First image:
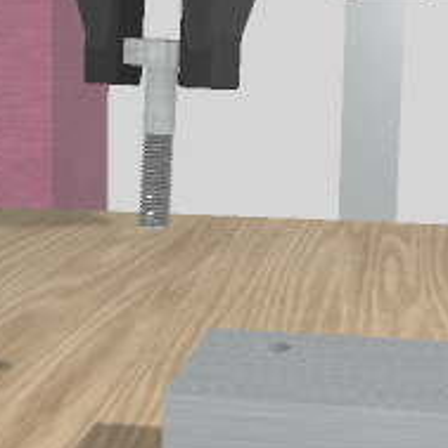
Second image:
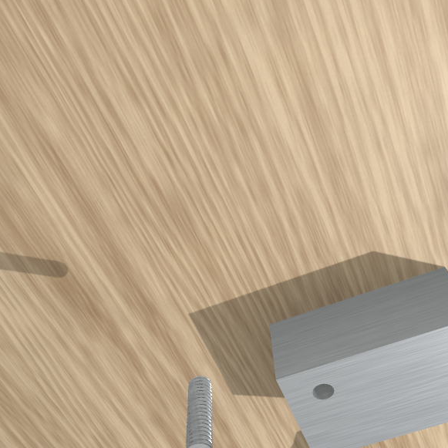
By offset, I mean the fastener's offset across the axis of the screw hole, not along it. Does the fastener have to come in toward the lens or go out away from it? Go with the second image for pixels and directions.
out

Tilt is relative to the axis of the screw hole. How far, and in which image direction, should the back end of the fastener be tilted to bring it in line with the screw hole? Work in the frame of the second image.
3.0° to the left

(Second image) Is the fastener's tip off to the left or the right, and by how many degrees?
The left, 3.0°

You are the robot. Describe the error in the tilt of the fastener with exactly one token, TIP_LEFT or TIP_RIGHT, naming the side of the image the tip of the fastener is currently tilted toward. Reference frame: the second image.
TIP_LEFT

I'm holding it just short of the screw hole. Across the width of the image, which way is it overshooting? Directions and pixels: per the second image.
To the left.
